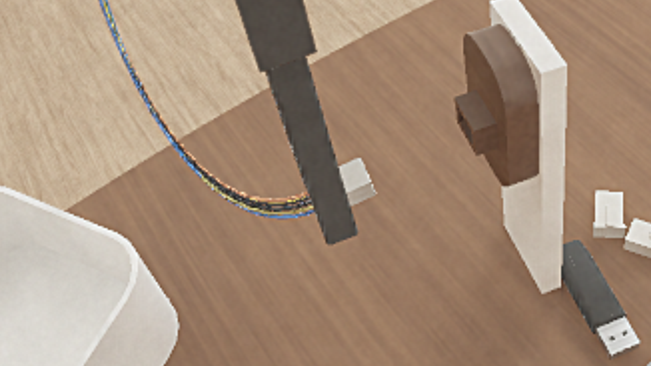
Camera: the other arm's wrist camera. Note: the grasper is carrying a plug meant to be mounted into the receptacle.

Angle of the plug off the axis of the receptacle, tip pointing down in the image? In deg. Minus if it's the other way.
-4
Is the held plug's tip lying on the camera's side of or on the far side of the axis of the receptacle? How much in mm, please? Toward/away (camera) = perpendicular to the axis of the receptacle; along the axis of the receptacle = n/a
Hard to tell from this view: somewhere between 1 mm to the camera's side and 12 mm to the far side. A closer look or another angle would help.
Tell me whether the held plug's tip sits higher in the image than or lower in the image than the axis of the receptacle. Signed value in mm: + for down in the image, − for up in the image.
4
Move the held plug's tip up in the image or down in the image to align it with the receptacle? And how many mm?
up, 4 mm
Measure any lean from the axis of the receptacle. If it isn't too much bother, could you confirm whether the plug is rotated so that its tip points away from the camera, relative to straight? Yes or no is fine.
No
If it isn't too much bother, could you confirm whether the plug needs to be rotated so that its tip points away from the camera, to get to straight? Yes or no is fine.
Yes
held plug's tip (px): [368, 175]
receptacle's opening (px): [465, 126]
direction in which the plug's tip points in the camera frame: [0.91, -0.42, 0.07]
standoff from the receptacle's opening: 32 mm
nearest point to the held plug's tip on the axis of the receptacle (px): [365, 162]
